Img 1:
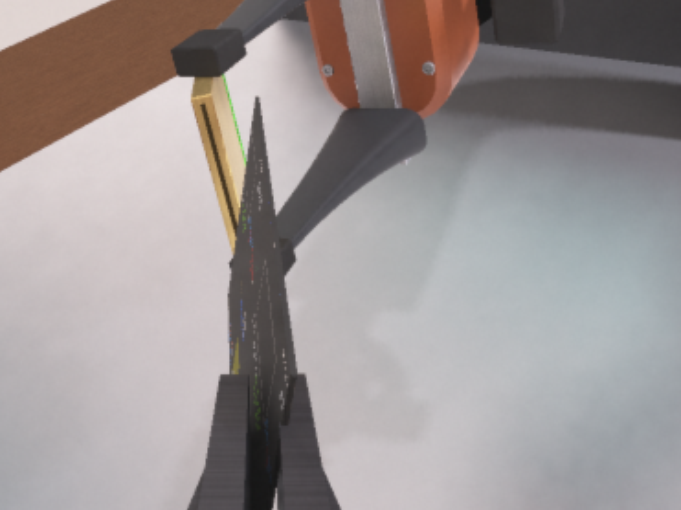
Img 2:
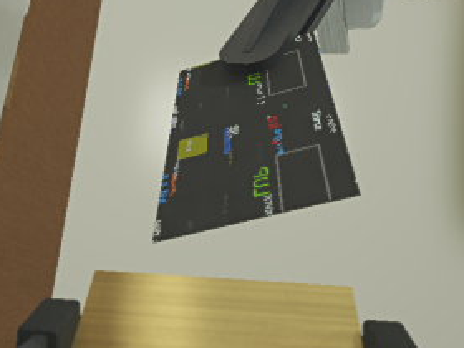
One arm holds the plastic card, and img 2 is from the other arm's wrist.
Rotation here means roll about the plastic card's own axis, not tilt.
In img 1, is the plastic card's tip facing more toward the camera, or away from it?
away

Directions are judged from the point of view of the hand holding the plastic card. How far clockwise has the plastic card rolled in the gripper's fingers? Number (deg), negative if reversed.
8
